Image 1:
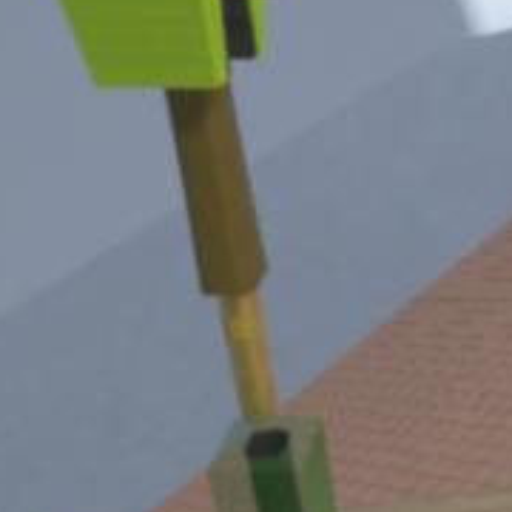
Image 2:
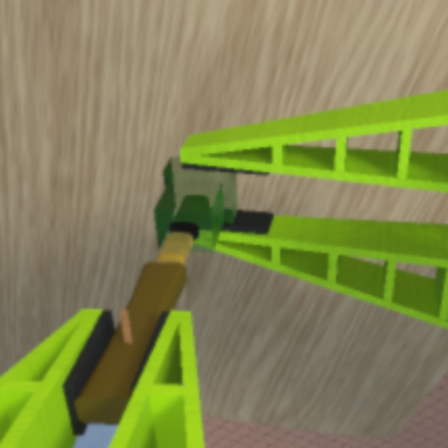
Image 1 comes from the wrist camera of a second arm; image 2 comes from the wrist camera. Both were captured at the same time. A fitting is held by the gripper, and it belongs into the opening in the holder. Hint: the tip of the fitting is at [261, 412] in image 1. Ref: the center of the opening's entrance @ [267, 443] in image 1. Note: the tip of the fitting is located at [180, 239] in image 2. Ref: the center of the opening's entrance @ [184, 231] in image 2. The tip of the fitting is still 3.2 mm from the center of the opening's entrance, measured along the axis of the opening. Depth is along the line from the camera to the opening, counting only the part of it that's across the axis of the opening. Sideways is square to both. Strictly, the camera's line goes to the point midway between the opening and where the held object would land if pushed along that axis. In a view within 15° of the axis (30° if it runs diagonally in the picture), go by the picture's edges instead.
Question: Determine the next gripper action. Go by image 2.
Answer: It's lined up and straight, so guide it straight in.
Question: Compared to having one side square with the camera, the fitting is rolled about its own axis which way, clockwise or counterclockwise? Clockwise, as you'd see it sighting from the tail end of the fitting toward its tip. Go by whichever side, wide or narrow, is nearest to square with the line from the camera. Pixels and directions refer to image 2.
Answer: Counterclockwise
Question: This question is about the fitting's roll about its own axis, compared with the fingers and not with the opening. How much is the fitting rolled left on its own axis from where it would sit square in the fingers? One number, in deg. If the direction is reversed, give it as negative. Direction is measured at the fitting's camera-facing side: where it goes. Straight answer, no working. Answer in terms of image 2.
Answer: 0
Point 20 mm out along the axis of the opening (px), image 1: [226, 231]
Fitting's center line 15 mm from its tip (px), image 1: [230, 252]
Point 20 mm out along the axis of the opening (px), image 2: [159, 287]
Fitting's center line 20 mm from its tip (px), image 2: [154, 297]
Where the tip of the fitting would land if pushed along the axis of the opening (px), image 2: [184, 231]
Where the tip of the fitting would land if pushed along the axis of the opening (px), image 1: [267, 443]
